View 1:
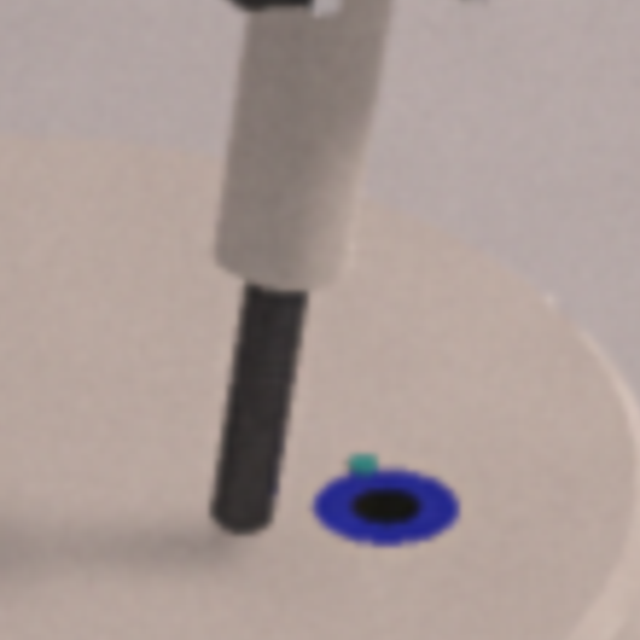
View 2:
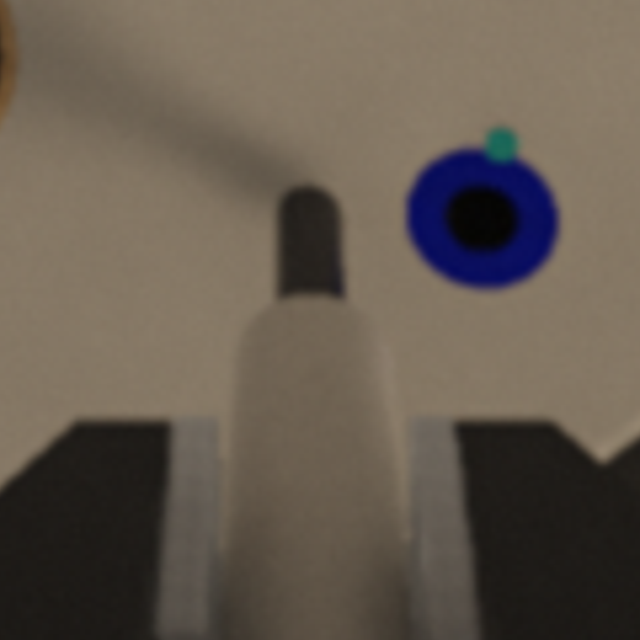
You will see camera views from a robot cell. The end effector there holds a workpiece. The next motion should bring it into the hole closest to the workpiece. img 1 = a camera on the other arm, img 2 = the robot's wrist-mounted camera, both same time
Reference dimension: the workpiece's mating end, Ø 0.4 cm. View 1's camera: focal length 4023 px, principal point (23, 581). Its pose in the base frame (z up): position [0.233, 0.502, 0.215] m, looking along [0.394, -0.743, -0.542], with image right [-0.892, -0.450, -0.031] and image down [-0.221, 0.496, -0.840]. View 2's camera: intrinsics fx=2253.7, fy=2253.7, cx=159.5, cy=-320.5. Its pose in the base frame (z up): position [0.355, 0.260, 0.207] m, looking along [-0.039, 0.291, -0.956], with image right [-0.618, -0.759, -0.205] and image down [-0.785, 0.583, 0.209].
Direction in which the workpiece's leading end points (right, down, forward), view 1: [-0.11, 0.86, 0.49]
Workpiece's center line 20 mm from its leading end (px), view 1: (285, 229)
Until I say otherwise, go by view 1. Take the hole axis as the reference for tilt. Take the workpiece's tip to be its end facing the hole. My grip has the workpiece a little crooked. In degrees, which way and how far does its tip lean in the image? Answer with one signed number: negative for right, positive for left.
8°
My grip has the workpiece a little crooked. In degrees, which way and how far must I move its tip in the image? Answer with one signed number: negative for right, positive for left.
-8°
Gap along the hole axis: 1.5 mm
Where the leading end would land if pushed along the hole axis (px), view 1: (239, 544)
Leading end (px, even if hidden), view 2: (308, 211)
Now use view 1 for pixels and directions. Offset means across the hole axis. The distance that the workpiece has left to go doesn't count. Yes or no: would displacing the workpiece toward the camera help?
No
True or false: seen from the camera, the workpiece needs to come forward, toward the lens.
False
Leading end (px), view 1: (239, 524)
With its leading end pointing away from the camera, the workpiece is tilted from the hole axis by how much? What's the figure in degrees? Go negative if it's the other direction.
-4
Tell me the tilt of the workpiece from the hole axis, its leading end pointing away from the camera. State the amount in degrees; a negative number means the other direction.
-4
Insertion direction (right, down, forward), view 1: [0.03, 0.84, 0.54]
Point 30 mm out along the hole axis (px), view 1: (395, 70)
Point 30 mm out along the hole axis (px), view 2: (437, 500)
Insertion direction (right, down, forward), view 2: [0.21, -0.21, 0.96]
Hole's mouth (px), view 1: (386, 506)
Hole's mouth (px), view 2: (481, 218)
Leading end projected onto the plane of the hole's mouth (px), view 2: (312, 200)
